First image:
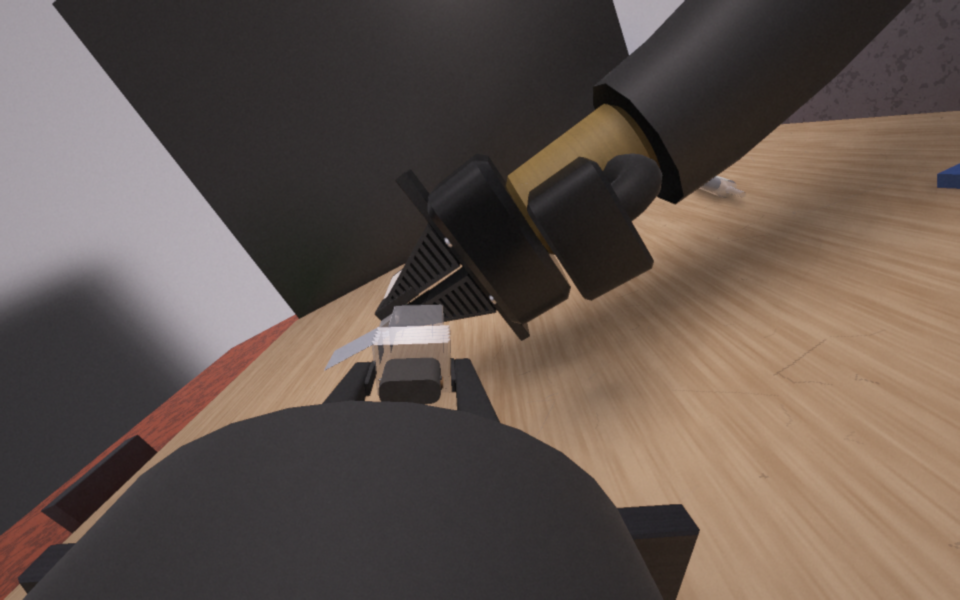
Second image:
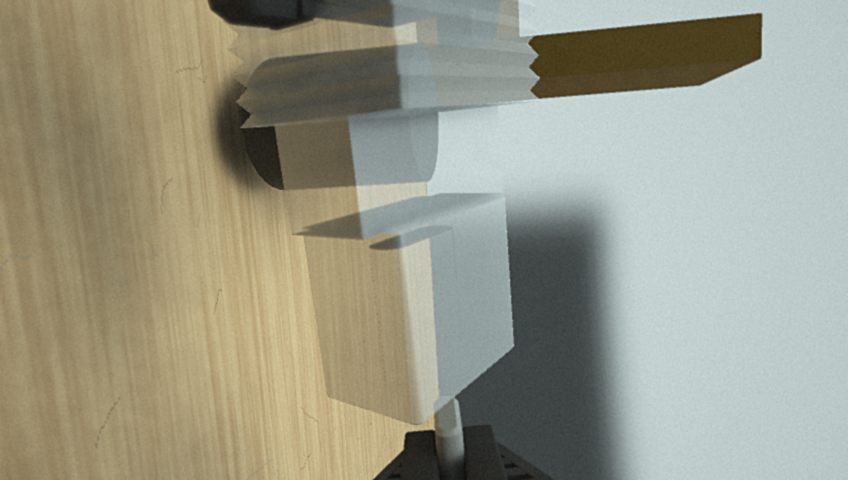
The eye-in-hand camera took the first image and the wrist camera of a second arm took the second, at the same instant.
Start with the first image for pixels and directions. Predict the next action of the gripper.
Turn the gripped piece 36.6° counterclockwise, as seen from its rear end. Move the gripped piece 1.4 cm left and 1.4 cm farther from the camera. Then push it straight on.
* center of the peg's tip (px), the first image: (389, 324)
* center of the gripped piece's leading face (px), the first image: (419, 319)
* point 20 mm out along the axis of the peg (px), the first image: (383, 342)
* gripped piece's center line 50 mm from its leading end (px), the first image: (411, 380)
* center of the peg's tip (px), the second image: (446, 411)
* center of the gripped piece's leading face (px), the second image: (426, 370)
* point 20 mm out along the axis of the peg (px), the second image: (436, 299)
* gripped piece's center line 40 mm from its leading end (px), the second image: (392, 33)
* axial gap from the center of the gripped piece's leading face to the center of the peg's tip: 1.7 cm
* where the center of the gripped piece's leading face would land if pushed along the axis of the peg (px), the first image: (421, 305)
